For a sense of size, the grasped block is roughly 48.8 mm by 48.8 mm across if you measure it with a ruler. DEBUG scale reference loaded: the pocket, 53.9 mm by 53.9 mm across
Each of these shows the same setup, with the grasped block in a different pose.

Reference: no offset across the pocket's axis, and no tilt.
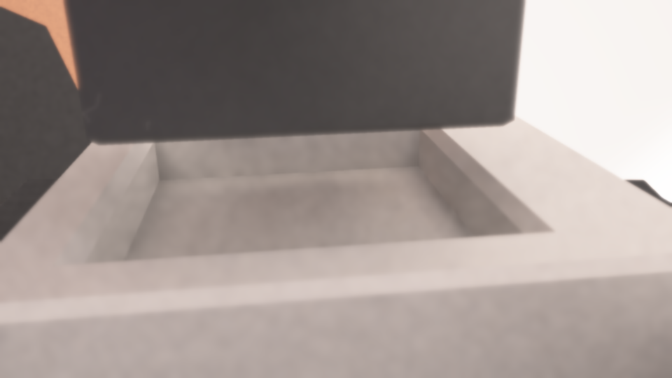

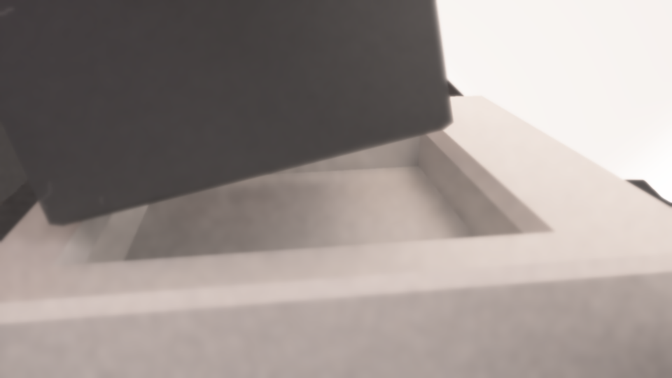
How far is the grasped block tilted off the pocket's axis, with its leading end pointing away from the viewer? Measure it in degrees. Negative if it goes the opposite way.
2
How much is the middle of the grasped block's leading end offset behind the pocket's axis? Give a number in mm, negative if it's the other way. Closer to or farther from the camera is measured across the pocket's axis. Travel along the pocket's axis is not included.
1.0
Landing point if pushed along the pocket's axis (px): (256, 167)

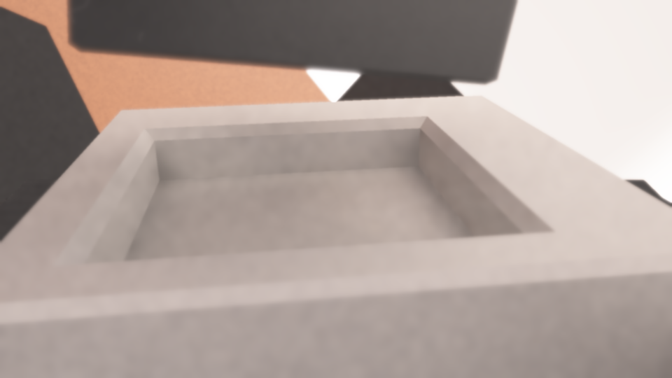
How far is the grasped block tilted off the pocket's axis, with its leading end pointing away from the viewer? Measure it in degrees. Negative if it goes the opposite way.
3
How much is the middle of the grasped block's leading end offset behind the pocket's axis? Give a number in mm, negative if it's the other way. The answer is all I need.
0.0
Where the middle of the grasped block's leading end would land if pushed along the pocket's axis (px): (272, 168)

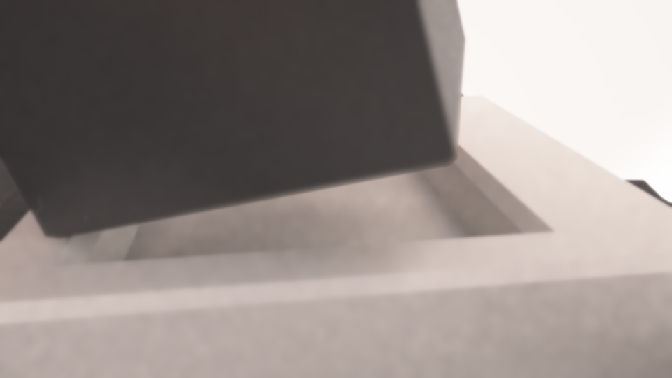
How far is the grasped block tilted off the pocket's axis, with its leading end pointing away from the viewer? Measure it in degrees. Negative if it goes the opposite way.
1
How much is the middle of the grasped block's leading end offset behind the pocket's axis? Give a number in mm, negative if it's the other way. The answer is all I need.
-8.1
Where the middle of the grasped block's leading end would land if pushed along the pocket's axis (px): (294, 185)

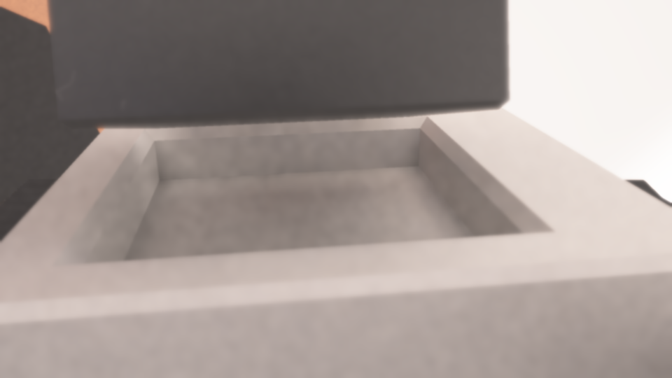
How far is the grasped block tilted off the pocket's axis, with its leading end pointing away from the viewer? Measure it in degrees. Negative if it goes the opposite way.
-15
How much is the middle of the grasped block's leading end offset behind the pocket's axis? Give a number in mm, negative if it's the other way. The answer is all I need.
-3.4
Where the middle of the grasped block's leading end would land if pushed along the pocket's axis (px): (290, 175)

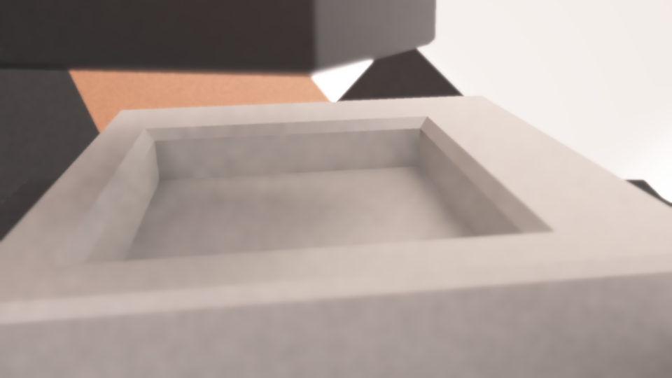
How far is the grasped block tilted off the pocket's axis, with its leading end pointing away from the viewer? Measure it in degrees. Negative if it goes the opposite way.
-4
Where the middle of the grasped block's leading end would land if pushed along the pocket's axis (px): (242, 169)

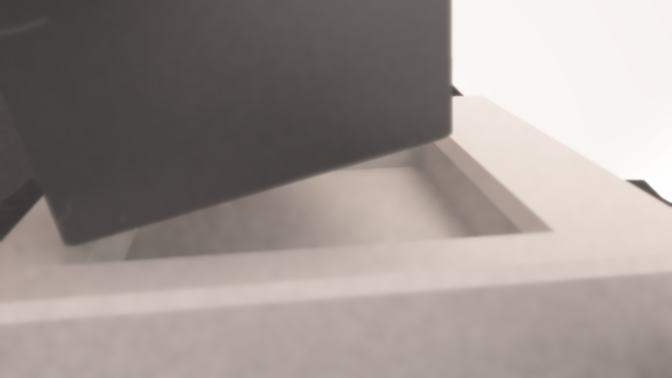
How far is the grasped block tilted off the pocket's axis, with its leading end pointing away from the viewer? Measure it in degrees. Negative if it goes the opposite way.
9
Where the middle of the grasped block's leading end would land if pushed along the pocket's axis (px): (234, 169)

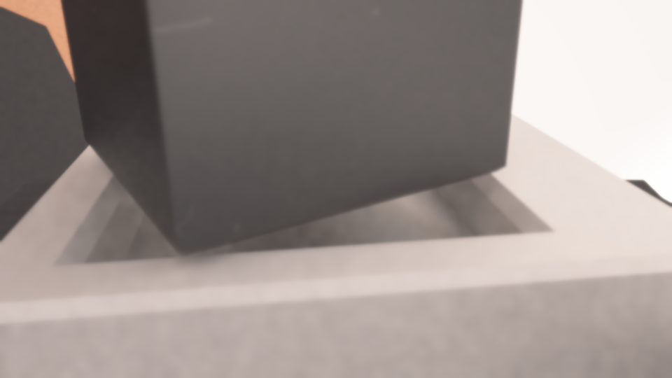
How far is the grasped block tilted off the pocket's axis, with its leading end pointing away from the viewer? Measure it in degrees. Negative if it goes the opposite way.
1
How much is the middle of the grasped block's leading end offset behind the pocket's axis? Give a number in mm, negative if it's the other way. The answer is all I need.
-0.3
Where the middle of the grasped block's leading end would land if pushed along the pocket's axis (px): (280, 168)
